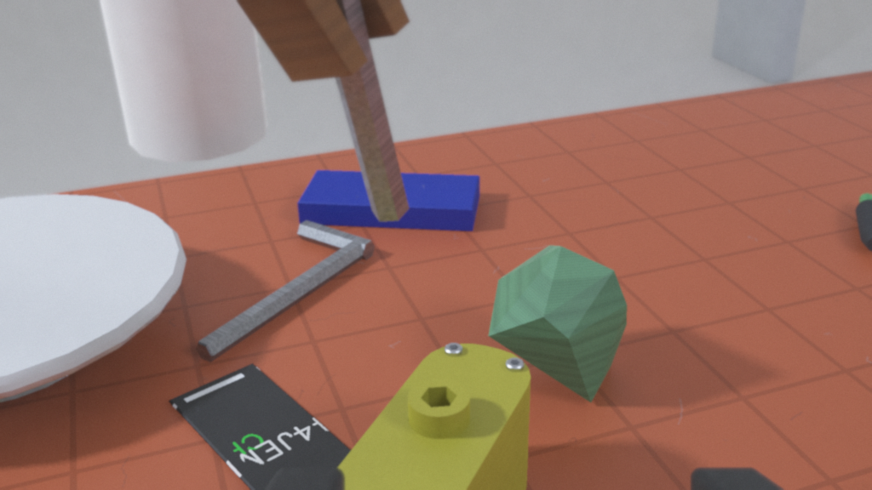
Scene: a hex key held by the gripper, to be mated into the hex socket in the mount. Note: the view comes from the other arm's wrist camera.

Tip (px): (391, 211)
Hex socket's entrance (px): (438, 396)
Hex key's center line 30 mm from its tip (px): (360, 91)
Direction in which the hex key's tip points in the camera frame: [0.15, 0.69, 0.71]
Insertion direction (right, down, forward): [0.02, 0.88, 0.48]
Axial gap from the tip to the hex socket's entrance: 44 mm
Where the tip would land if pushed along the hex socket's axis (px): (399, 385)
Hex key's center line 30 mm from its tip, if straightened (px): (384, 66)

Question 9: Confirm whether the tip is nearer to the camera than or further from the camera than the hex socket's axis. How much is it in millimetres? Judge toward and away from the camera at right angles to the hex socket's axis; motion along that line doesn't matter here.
Further, 5 mm

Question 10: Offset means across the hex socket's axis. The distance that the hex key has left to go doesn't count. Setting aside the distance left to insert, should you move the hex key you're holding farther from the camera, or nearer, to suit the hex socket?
Nearer

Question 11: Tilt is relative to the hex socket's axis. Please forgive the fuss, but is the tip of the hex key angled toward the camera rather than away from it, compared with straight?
No

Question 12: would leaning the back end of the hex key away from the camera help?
yes

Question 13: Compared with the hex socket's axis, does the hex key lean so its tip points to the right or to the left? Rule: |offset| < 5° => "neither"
Right

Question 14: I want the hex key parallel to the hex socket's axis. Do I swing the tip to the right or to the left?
Left

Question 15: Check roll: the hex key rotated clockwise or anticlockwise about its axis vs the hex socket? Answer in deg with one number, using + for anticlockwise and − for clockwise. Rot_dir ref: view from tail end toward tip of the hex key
-11
